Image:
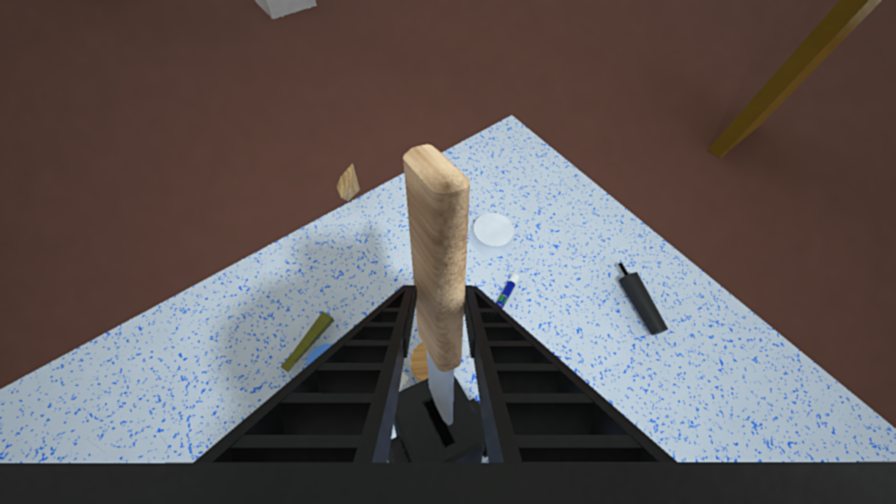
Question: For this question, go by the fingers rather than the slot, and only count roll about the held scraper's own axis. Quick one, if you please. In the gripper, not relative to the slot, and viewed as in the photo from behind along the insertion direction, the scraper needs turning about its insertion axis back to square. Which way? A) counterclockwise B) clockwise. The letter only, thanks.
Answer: B
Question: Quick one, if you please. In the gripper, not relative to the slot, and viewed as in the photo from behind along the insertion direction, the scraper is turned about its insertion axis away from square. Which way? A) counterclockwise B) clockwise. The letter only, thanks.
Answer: A
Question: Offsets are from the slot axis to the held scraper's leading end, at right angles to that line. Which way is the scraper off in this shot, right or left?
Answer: It's off to the right.
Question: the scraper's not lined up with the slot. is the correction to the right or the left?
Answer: to the left
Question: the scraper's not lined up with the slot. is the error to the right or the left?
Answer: to the right
